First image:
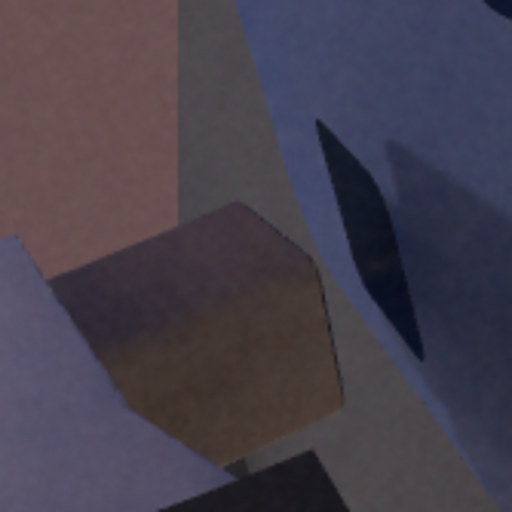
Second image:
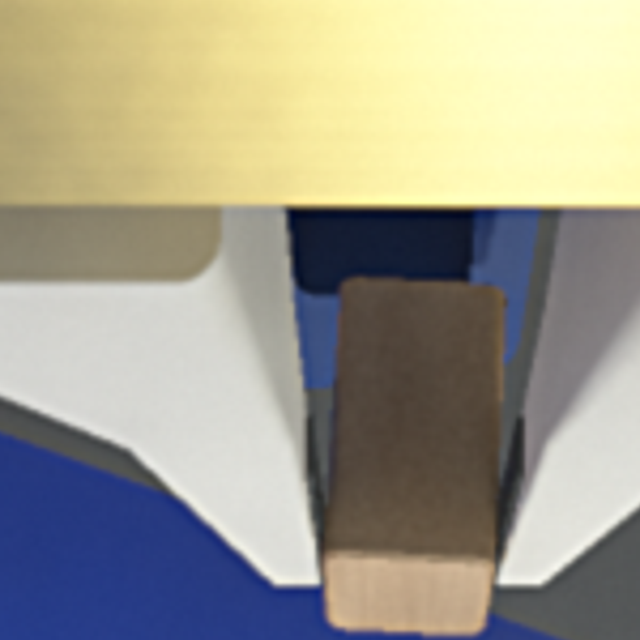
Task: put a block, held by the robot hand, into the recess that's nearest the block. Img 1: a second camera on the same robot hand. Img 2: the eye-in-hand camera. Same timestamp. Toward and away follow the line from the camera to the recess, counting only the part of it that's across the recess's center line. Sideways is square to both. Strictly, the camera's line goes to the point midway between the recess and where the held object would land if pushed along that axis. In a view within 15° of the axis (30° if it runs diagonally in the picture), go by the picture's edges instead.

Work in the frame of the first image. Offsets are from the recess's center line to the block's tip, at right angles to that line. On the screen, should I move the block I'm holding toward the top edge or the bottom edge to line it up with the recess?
top

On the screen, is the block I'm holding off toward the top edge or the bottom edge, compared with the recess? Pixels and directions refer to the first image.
bottom

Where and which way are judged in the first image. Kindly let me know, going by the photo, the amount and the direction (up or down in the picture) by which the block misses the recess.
Down, 2.5 mm

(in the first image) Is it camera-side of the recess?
No.

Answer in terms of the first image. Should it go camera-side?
Yes.

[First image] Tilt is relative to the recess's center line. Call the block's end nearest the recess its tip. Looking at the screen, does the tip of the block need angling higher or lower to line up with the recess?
Lower

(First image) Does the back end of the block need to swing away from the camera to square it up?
Yes

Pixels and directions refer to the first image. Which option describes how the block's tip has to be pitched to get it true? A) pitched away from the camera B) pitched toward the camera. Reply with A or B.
B
